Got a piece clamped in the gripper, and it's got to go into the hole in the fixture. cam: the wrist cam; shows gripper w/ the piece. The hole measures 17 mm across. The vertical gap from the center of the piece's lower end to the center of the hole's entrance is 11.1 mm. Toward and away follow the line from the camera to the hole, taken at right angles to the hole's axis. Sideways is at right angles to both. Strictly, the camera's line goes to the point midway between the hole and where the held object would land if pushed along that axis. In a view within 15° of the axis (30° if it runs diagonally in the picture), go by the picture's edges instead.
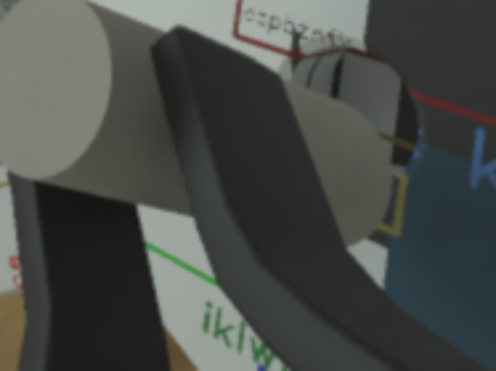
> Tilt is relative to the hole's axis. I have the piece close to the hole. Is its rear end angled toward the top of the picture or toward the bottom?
Top

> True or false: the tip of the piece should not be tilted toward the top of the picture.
False

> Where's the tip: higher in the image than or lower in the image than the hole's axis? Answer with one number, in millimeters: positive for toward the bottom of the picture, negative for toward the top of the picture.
+5

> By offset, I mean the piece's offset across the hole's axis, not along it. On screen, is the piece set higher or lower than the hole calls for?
lower

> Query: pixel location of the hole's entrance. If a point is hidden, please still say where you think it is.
(345,114)

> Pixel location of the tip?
(322,170)

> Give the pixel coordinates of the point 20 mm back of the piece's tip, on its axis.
(225,139)

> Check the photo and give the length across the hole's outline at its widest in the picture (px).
150

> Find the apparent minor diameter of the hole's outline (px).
119

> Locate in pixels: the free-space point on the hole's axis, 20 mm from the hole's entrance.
(272,136)

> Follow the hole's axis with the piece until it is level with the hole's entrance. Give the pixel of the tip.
(360,156)

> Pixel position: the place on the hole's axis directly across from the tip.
(307,126)

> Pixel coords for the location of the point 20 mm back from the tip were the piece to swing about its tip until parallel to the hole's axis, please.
(239,201)
